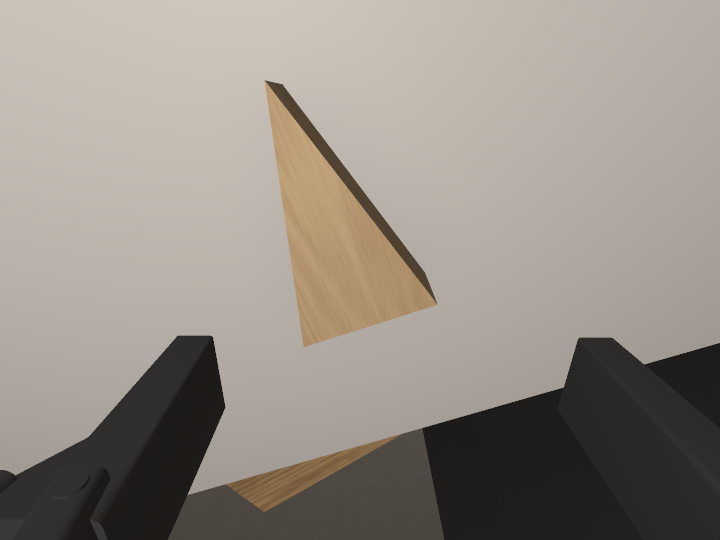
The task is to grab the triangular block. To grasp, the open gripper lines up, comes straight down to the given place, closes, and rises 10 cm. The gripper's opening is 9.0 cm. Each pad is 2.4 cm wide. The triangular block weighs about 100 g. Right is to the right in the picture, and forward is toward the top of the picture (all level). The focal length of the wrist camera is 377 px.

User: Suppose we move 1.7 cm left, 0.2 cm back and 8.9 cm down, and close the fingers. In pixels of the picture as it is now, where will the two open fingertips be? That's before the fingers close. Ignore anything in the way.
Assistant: [247, 253] and [437, 255]

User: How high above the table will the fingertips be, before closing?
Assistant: 3.5 cm

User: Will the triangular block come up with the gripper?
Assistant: Yes.
